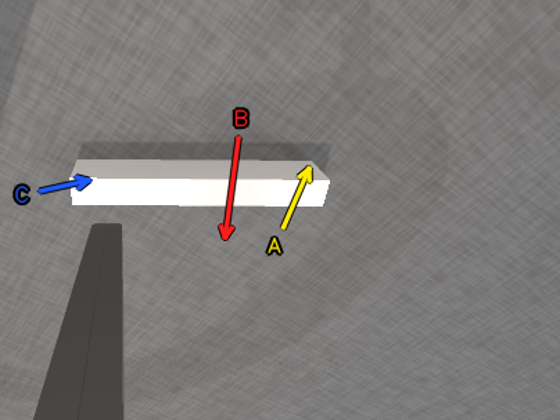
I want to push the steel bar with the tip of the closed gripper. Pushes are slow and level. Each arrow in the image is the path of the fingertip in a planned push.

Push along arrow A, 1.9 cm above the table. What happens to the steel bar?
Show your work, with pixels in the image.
The push goes from (283, 227) to (308, 168).
In the image, it goes mostly up.
The center of mass is at (195, 182).
The push's line passes right of the center of mass.
Pushing up, right of the center of mass, turns it counterclockwise.
Answer: It slides, and turns counterclockwise by about 15° (seen from above).
